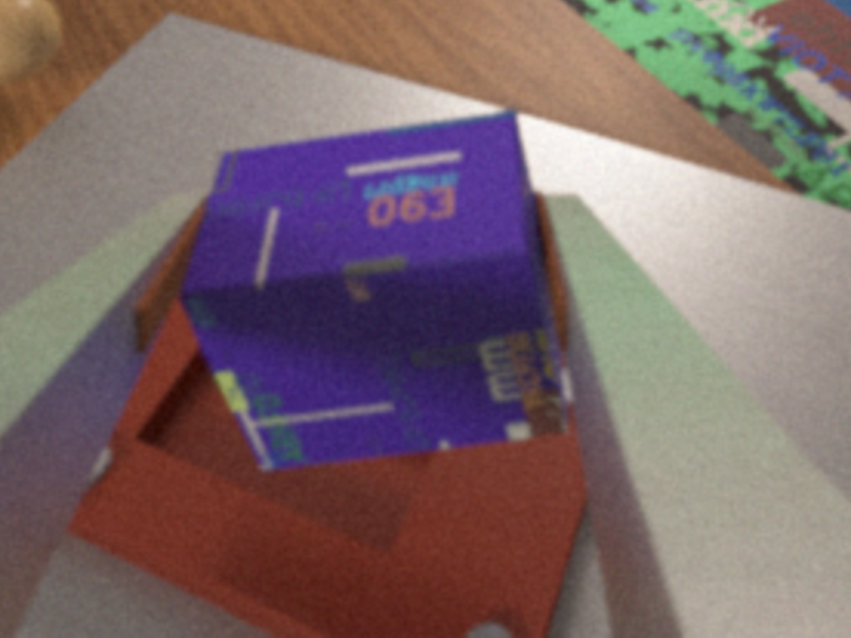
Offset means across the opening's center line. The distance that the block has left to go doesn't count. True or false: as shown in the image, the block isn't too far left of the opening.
True

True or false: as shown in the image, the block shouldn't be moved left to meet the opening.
False

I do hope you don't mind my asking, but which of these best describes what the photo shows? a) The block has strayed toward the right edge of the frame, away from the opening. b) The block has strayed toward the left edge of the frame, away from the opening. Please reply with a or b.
a

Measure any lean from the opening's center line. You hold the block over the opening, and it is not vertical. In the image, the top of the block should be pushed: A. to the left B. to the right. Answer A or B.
B

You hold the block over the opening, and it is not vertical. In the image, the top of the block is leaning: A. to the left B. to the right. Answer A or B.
A

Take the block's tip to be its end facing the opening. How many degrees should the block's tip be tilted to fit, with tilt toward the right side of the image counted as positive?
-11°

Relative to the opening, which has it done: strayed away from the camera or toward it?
toward

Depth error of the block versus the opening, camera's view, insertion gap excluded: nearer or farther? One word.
nearer

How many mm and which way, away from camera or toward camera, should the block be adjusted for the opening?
8.1 mm away from the camera.

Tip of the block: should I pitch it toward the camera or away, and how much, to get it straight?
Away, 4°

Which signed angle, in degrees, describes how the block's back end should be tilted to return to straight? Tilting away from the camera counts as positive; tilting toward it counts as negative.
-4°

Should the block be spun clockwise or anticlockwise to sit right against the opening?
clockwise
